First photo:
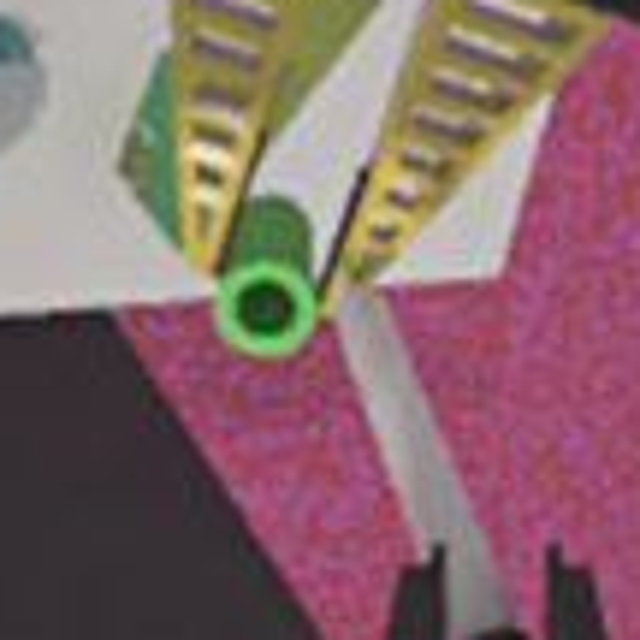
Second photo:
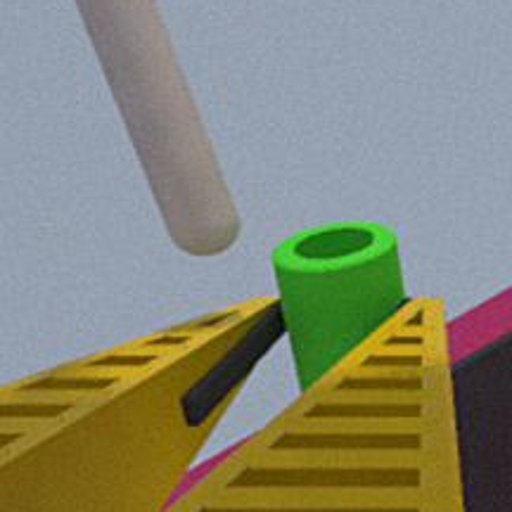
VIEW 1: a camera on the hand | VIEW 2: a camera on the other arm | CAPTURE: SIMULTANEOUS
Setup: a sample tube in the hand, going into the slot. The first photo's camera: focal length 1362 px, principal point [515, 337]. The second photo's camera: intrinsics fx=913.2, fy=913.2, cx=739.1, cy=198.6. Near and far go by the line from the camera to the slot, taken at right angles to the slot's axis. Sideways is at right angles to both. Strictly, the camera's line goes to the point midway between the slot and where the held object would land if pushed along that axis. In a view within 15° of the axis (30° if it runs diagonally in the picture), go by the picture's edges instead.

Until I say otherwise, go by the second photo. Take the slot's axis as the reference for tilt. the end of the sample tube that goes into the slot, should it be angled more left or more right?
left

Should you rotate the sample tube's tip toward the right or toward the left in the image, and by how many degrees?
Toward the left, 8°

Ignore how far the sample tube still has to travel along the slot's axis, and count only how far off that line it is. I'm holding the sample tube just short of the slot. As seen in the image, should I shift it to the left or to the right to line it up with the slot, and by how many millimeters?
To the right, 15 mm

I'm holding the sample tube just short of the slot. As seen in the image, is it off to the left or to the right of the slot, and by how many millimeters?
To the left, 15 mm

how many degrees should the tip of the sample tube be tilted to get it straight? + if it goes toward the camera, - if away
-16°

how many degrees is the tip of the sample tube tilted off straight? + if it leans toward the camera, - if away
+16°
